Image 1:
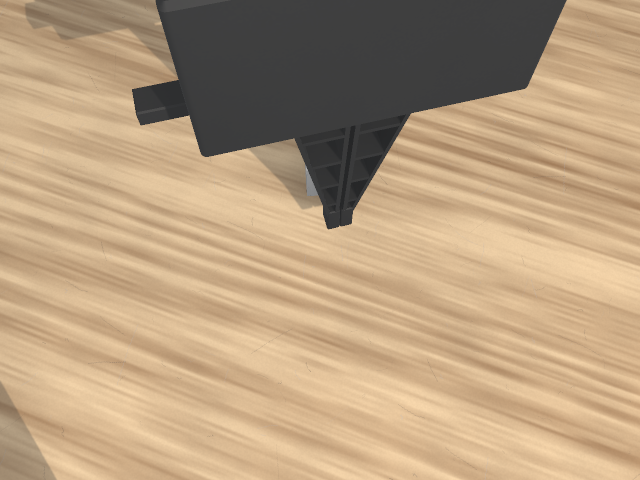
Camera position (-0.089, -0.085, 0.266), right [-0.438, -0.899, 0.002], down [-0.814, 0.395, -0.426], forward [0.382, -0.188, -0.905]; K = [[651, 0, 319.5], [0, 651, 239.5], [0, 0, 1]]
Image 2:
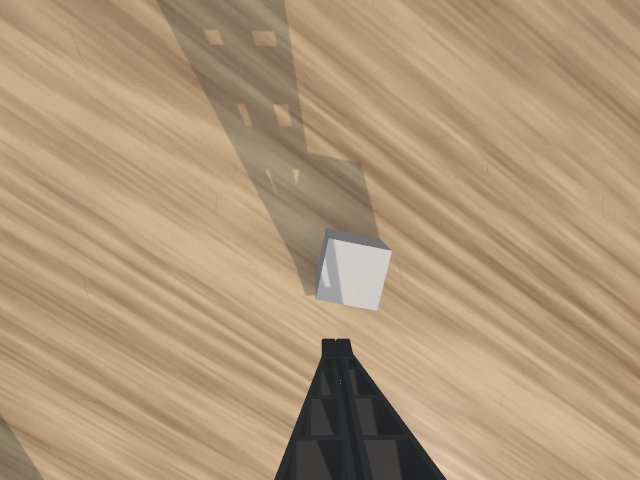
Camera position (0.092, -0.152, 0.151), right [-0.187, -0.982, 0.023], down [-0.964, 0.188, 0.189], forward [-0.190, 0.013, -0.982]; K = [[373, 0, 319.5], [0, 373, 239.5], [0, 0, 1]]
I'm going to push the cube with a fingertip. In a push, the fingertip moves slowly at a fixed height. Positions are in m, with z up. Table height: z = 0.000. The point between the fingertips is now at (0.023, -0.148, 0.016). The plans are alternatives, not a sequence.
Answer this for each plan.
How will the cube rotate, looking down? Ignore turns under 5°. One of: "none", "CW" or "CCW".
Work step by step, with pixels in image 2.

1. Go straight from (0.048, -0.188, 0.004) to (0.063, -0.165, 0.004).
Center of mass: (350, 267)
Path: (418, 260) to (355, 236)
Looking along the push, its line passes 0.011 m right of the center of mass.
Pushing on the right turns it counterclockwise.
Answer: CCW

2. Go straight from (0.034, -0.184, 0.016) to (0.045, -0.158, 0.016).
Center of mass: (350, 267)
Path: (422, 305) to (350, 291)
Looking along the push, its line passes 0.008 m left of the center of mass.
Pushing on the left turns it clockwise.
Answer: CW

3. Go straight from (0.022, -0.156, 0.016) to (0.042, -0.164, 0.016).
Center of mass: (350, 267)
Path: (356, 346) to (368, 294)
Looking along the push, its line passes 0.008 m right of the center of mass.
Pushing on the right turns it counterclockwise.
Answer: CCW
